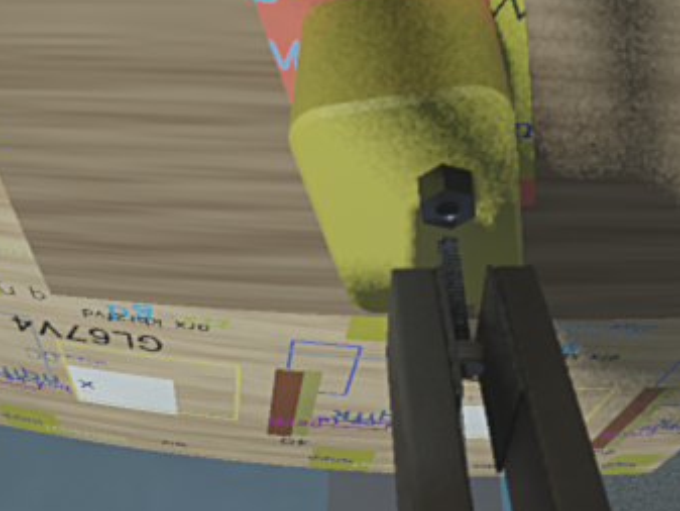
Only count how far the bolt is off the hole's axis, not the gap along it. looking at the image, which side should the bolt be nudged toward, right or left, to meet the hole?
right
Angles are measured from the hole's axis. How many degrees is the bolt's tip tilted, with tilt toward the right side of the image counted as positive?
-2.0°
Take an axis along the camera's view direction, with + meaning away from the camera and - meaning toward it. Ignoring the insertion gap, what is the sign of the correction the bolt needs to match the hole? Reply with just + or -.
-
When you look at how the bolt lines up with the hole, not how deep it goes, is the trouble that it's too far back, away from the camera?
Yes
